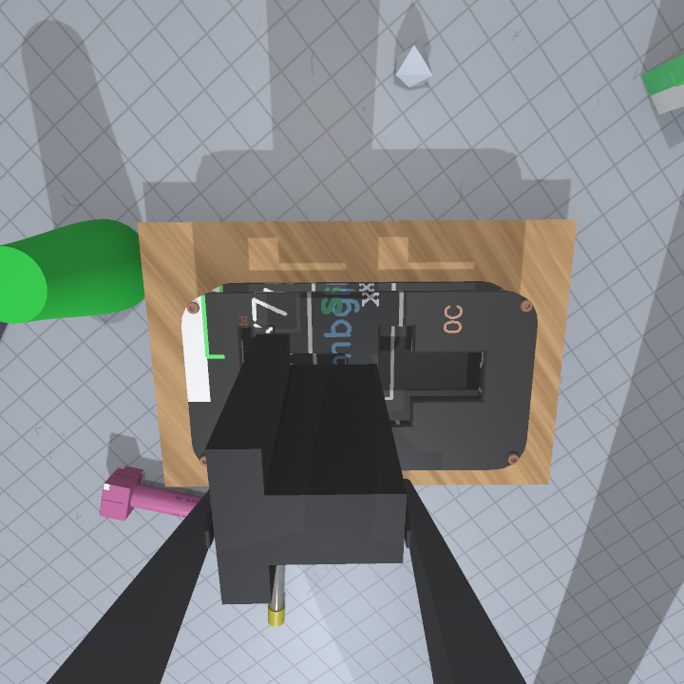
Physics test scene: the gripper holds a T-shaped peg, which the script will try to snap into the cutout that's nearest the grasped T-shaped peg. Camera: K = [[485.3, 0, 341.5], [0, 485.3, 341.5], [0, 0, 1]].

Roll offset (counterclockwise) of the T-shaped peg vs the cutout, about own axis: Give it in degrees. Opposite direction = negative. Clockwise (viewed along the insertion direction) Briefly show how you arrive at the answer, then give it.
Across its tip, its midline runs from (259, 389) to (376, 388)
Matched to the cutout, that would run from (259, 389) to (376, 387)
So it's rolled about 0°
Answer: 0
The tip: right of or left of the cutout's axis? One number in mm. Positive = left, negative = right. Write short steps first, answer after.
Tip at (317, 388), cutout at (294, 377)
Gap along the axis ≈ 31.2 mm
Pushed straight in, it lands at (321, 363)
Its miss has a component of 23.4 px right
Scale that way ≈ 2.44 px/mm
Offset = 23.4 / 2.44 = 9.6 mm
Answer: -9.6
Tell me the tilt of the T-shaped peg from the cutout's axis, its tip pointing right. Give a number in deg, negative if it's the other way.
-3
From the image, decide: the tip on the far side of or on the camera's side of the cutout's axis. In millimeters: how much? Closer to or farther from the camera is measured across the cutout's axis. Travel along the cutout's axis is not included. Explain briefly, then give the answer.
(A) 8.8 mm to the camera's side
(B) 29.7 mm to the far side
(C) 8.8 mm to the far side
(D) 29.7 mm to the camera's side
Tip at (317, 388), cutout at (294, 377)
Gap along the axis ≈ 31.2 mm
Pushed straight in, it lands at (321, 363)
Its miss has a component of 20.4 px towards the camera
Scale that way ≈ 2.33 px/mm
Offset = 20.4 / 2.33 = 8.8 mm
Answer: A
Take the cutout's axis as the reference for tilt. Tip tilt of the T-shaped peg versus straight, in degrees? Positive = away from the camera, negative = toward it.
-6°
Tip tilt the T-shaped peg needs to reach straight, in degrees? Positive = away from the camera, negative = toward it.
+6°
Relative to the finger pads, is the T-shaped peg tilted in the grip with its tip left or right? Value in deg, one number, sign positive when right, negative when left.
-1
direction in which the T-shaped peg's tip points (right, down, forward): [-0.02, -0.34, 0.94]
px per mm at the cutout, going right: 2.4
